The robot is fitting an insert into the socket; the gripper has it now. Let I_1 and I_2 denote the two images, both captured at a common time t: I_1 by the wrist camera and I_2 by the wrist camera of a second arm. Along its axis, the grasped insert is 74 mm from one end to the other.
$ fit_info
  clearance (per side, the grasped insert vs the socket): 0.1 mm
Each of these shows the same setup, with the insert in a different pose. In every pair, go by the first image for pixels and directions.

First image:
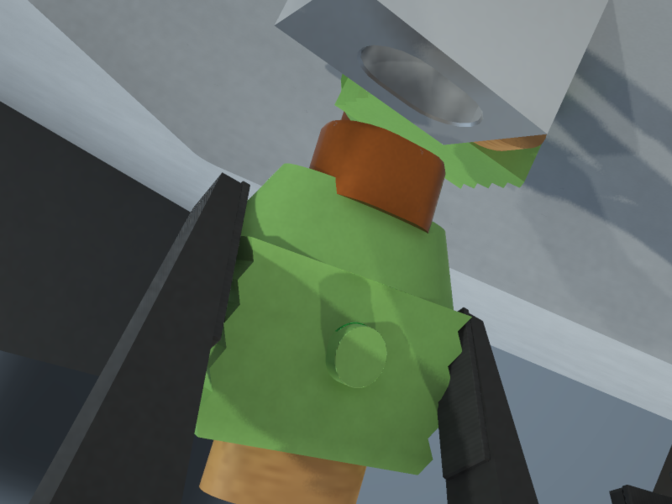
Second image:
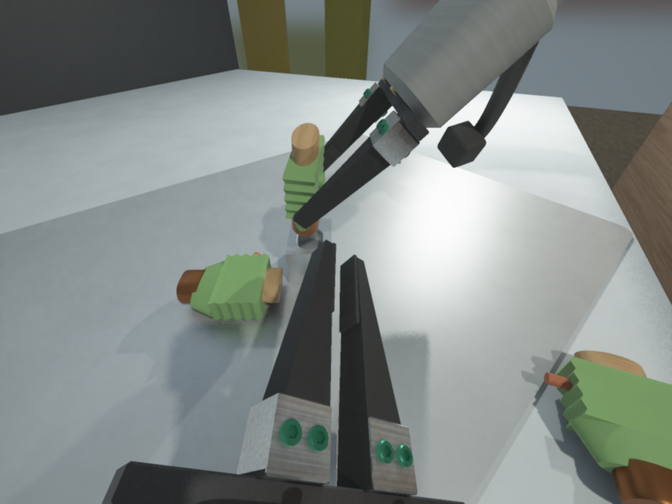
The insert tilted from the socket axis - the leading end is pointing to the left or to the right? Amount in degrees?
left, 9 deg

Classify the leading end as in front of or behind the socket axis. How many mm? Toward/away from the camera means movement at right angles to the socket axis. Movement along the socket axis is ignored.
behind, 2.1 mm

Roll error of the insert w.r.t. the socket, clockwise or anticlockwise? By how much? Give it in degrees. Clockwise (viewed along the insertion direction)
clockwise, 5 deg

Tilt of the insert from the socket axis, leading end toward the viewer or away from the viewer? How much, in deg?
0 deg

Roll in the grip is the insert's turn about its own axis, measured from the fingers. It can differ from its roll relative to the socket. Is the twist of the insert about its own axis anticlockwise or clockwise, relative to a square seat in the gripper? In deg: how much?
clockwise, 5 deg

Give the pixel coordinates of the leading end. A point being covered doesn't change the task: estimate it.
[385, 147]

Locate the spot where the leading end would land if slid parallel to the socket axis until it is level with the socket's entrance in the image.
[413, 89]

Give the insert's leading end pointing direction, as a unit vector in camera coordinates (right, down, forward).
[0.29, -0.95, 0.12]

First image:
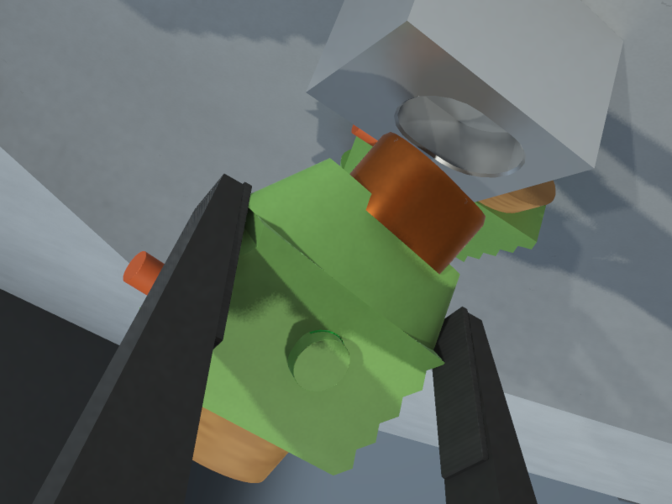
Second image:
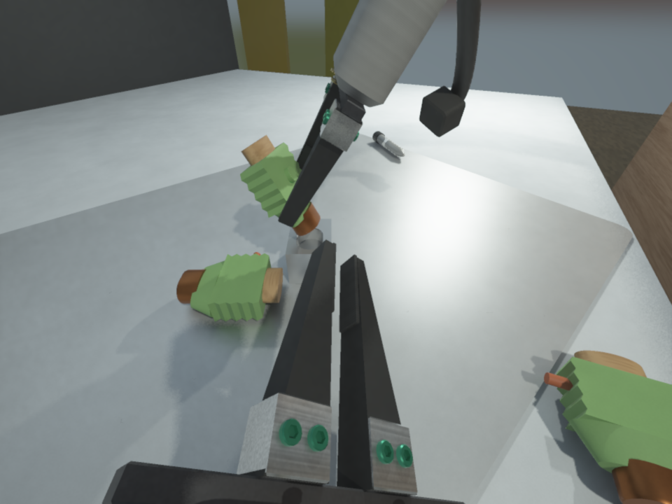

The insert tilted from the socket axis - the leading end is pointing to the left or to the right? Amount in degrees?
right, 23 deg

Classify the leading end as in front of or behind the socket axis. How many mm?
in front, 1.3 mm

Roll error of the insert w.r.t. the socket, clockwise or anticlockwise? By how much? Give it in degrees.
clockwise, 8 deg

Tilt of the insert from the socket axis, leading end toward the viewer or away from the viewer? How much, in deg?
toward, 21 deg

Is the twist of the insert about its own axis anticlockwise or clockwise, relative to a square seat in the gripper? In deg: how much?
clockwise, 6 deg

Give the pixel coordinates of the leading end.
[437, 176]

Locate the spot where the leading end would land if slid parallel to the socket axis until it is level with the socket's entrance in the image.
[451, 133]

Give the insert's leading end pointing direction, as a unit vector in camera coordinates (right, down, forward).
[0.65, -0.75, -0.06]

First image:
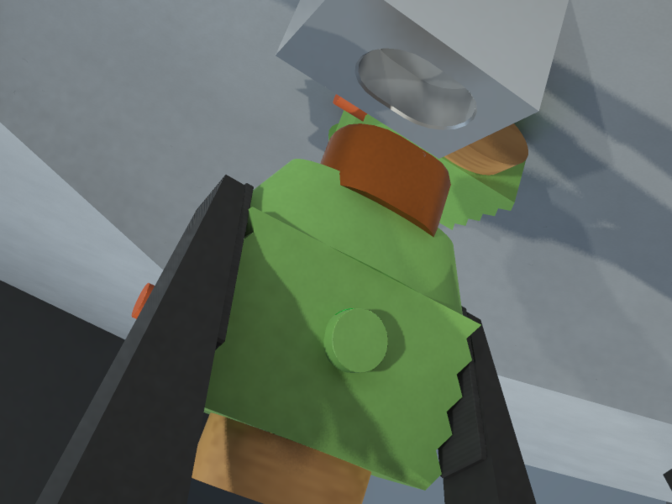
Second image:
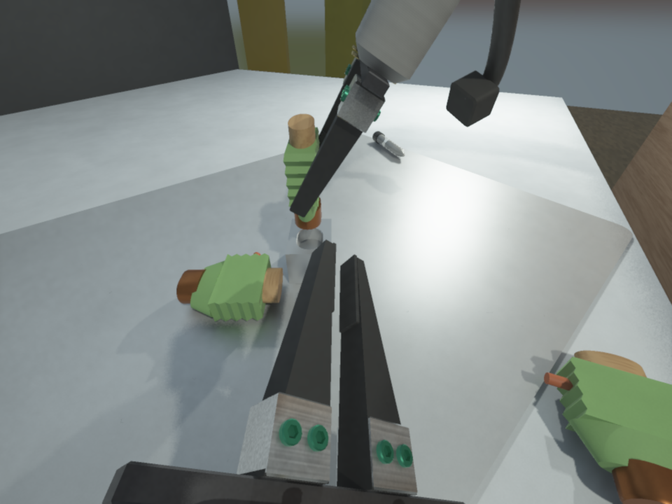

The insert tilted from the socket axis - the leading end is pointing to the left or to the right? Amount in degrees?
0 deg

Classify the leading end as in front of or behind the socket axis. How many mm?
behind, 0.1 mm

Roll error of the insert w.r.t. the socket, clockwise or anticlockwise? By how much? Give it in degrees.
0 deg

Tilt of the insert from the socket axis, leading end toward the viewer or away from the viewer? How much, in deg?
toward, 1 deg

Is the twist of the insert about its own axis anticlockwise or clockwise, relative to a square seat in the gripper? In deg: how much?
anticlockwise, 4 deg

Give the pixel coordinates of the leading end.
[391, 159]

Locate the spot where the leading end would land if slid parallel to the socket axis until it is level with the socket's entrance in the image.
[415, 92]

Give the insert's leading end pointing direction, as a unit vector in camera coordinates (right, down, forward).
[0.32, -0.89, 0.33]

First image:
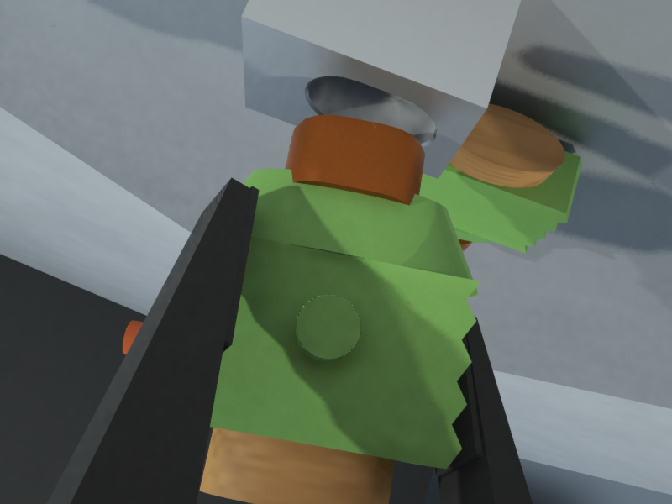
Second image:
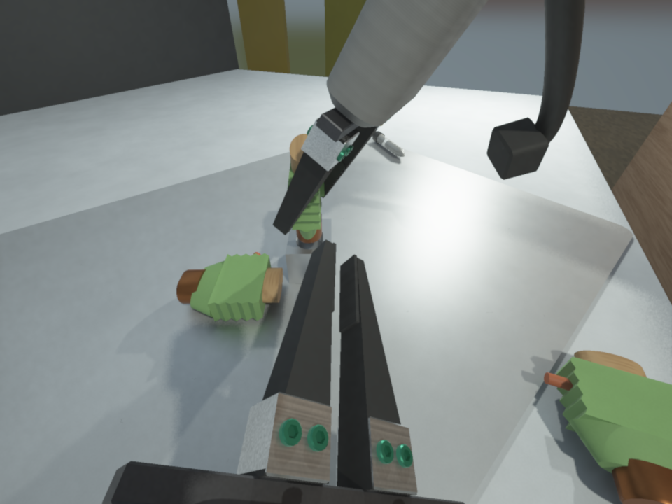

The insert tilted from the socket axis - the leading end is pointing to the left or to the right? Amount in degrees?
left, 9 deg

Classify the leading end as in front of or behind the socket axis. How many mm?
0.0 mm

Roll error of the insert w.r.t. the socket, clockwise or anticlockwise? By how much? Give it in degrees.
anticlockwise, 2 deg

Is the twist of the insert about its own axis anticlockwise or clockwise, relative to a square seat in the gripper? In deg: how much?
anticlockwise, 27 deg

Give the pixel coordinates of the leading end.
[359, 141]

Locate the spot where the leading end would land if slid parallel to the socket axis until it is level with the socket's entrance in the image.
[369, 114]

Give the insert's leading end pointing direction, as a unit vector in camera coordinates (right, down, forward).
[0.17, -0.94, 0.29]

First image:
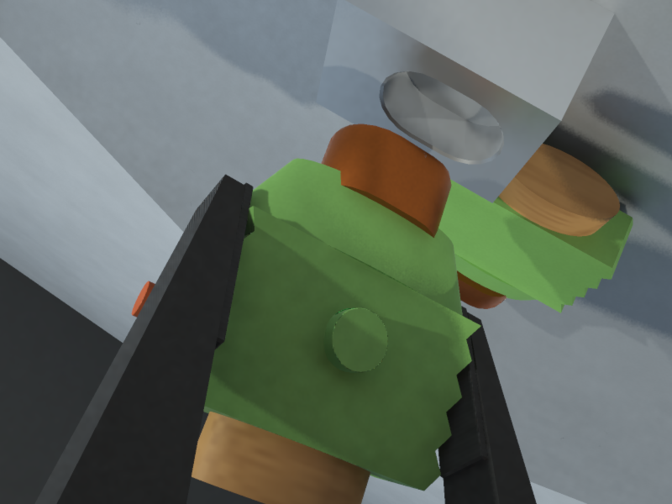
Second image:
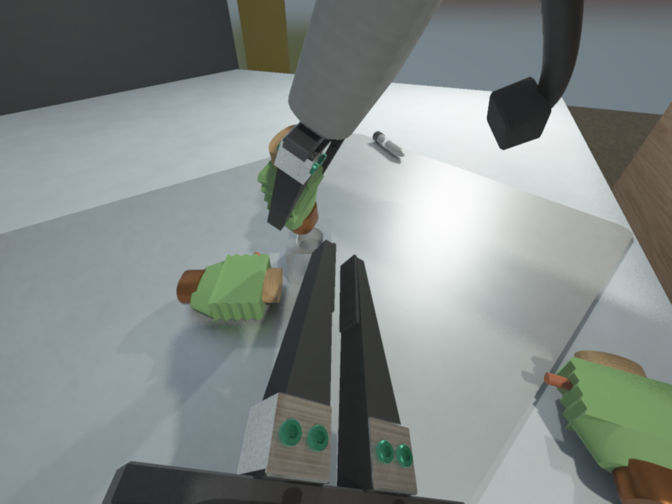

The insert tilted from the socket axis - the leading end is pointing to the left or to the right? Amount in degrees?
left, 11 deg

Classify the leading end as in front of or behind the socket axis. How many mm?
behind, 4.2 mm

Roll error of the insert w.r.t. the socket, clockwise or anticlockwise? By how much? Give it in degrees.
clockwise, 22 deg

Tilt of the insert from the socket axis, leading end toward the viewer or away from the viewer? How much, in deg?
toward, 4 deg

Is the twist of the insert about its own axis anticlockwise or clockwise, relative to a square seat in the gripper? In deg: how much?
anticlockwise, 4 deg

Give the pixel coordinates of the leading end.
[392, 159]

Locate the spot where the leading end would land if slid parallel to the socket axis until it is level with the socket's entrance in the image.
[417, 120]

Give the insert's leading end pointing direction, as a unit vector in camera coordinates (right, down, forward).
[0.32, -0.89, 0.33]
